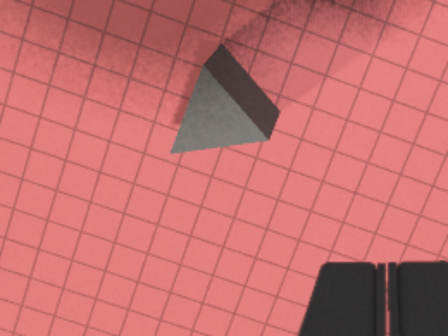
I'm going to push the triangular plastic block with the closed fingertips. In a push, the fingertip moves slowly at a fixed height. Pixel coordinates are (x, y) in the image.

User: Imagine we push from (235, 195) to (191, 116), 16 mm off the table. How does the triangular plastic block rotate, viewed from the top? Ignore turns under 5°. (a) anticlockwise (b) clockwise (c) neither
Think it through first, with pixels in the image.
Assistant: In the image, it goes mostly up.
The center of mass is at (223, 106).
The push's line passes left of the center of mass.
Pushing up, left of the center of mass, turns it clockwise.
Answer: b
